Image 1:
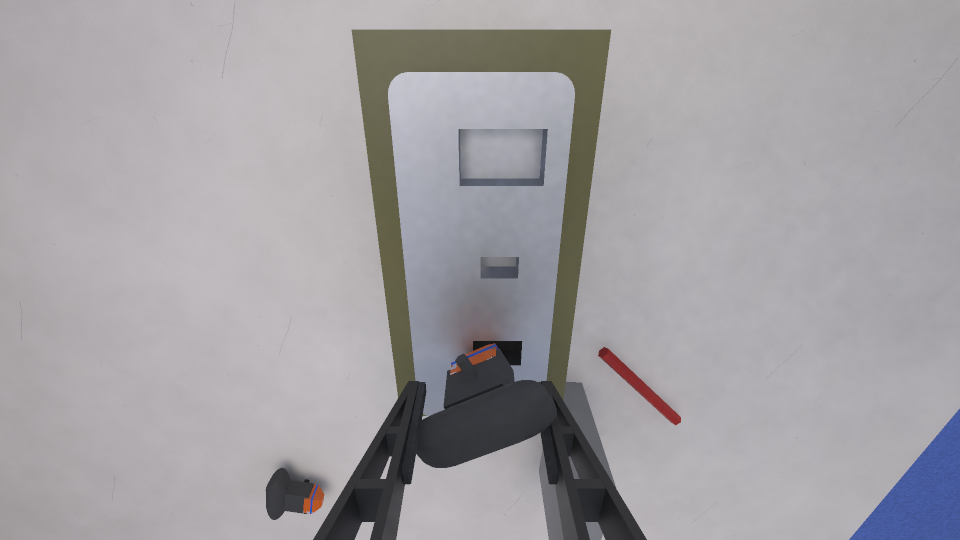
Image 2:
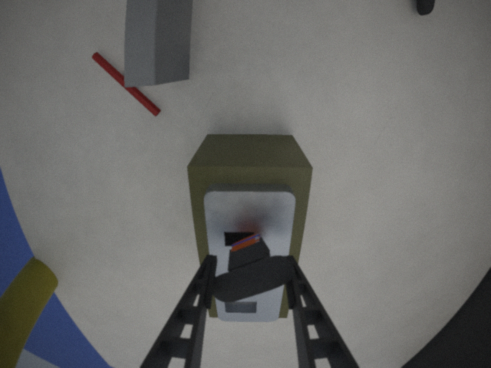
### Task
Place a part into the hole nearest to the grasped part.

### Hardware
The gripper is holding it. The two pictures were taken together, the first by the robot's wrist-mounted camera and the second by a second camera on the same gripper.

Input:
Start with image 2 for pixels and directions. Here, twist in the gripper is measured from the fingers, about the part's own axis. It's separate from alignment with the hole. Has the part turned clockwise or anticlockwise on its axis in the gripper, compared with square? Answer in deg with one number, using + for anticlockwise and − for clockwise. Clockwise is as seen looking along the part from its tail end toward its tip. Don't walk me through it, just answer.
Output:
28.2
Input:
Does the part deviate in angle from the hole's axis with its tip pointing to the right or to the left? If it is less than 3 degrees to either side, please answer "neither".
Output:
neither
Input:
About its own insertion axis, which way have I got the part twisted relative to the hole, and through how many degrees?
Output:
Counterclockwise, through 28.2 degrees.
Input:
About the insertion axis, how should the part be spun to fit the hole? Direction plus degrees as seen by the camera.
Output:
CW 28.2°
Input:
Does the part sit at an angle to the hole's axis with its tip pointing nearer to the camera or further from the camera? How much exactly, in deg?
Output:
0.0 degrees
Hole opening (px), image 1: (497, 353)
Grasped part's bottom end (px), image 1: (480, 354)
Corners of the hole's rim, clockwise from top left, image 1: (473, 340), (522, 340), (520, 365), (473, 365)
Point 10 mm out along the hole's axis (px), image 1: (498, 371)
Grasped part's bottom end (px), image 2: (249, 240)
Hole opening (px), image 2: (239, 239)
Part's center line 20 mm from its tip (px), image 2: (249, 263)
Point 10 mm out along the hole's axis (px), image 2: (238, 250)
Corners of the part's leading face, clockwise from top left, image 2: (241, 239), (253, 234), (257, 240), (245, 245)
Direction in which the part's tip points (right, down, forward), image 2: [0.00, -0.45, 0.89]
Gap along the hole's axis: 0.4 mm
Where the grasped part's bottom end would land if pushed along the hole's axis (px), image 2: (249, 239)
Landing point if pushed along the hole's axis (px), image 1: (480, 353)
